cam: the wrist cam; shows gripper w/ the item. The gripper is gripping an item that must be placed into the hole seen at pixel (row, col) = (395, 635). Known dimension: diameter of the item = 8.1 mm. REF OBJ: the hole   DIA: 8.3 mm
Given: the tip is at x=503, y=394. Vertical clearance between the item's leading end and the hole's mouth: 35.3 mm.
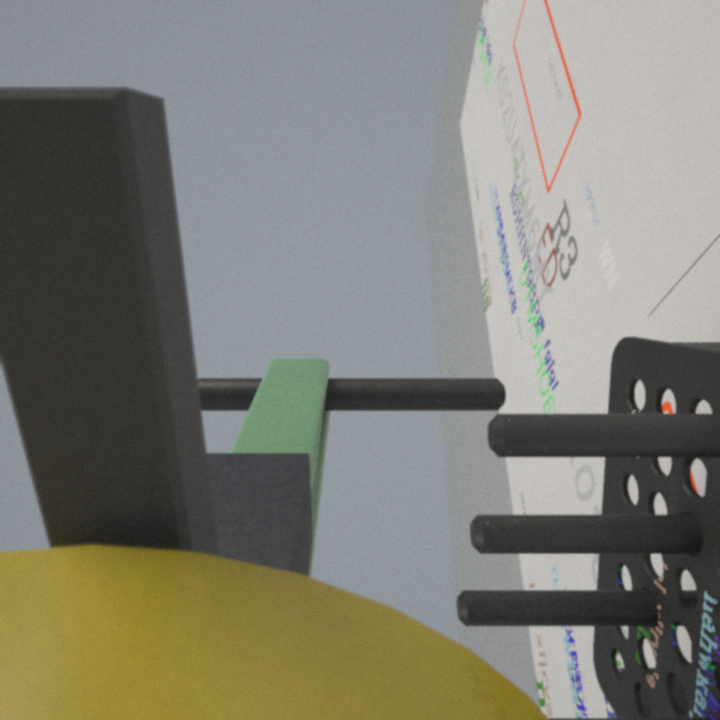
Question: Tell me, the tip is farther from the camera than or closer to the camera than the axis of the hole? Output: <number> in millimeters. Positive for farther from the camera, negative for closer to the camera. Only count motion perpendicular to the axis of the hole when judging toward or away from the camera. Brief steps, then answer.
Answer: Tip at x=503, y=394, hole at x=635, y=395
Gap along the axis ≈ 35.3 mm
Pushed straight in, it lands at x=645, y=394
Its miss has a component of 10.5 px closer to the camera
Scale that way ≈ 2.12 px/mm
Offset = 10.5 / 2.12 = 5.0 mm
Final answer: -5.0

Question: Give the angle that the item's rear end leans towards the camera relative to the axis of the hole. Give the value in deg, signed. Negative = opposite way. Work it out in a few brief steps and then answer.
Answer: If it were straight, the item would be seen about 75° from end-on
It's seen about 75° from end-on
Its rear end leans 75 - 75 = 0°
Final answer: 0
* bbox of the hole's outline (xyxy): [627, 379, 644, 411]
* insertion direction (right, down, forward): [1.00, 0.00, 0.00]
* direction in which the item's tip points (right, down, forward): [1.00, 0.00, 0.00]
